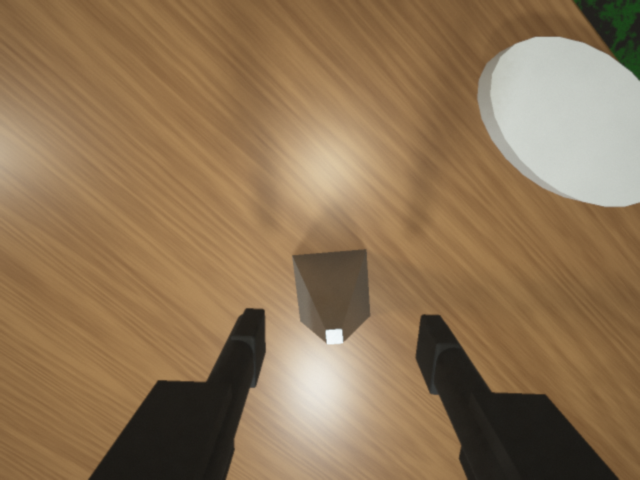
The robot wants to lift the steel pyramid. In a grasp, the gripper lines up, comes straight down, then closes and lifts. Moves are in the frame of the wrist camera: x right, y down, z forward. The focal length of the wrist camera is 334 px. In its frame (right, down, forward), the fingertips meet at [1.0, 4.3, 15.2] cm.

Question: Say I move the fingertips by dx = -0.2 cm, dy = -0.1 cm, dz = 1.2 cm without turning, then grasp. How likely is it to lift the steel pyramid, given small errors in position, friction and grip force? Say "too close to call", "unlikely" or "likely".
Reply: likely

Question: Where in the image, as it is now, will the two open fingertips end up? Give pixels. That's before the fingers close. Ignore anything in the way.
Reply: [265, 322] and [406, 327]

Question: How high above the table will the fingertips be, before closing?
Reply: 3.8 cm

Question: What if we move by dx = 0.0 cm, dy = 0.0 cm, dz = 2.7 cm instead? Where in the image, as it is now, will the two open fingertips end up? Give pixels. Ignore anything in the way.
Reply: [274, 317] and [402, 322]

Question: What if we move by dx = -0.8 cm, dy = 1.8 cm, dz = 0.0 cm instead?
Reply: [248, 372] and [400, 377]
